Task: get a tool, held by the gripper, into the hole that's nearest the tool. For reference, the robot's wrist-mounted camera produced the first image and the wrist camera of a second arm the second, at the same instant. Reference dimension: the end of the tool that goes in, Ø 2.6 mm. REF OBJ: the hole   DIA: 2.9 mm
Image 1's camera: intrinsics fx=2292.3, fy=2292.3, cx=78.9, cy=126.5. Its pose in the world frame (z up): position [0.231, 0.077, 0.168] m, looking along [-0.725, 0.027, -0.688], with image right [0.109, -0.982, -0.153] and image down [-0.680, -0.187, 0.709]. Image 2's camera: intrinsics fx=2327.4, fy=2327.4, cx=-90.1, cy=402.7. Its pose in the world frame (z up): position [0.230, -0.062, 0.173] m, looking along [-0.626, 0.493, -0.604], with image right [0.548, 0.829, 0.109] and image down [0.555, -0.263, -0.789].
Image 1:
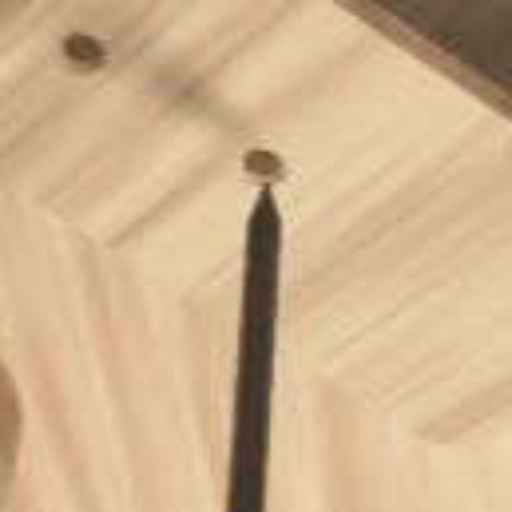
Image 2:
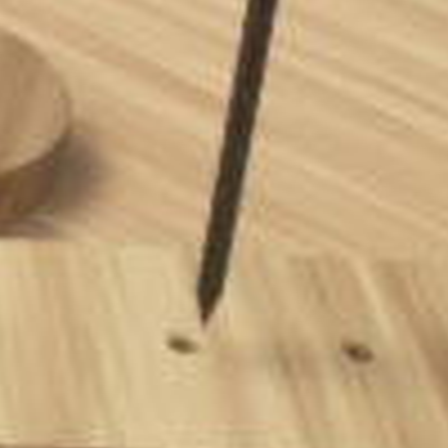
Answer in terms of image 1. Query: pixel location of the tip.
[267, 184]

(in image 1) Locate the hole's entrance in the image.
[260, 168]

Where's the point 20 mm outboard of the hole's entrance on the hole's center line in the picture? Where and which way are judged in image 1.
[231, 378]

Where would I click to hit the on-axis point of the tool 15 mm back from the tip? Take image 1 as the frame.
[256, 345]

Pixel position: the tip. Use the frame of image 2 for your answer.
[203, 324]

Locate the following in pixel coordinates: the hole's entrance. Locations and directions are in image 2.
[186, 341]

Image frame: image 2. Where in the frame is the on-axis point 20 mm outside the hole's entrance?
[228, 157]

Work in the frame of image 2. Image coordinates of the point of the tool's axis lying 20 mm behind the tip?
[237, 139]

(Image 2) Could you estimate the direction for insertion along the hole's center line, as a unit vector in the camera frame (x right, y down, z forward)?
[-0.11, 0.79, 0.60]

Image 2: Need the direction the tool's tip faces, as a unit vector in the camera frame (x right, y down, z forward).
[-0.07, 0.78, 0.63]

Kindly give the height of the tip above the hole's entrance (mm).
3.4 mm

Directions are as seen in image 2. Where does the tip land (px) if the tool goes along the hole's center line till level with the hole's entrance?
[196, 354]

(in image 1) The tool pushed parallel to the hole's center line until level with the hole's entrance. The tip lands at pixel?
[271, 151]

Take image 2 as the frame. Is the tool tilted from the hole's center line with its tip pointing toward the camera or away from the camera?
away

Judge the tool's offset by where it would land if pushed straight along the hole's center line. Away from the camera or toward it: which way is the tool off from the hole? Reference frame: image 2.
toward

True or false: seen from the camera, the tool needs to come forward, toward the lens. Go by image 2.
False

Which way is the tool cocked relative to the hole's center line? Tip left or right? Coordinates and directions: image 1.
left

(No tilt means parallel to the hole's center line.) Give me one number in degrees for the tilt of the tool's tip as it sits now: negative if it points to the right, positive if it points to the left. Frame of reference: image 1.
+3°

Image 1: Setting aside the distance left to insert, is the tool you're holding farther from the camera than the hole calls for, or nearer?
Nearer
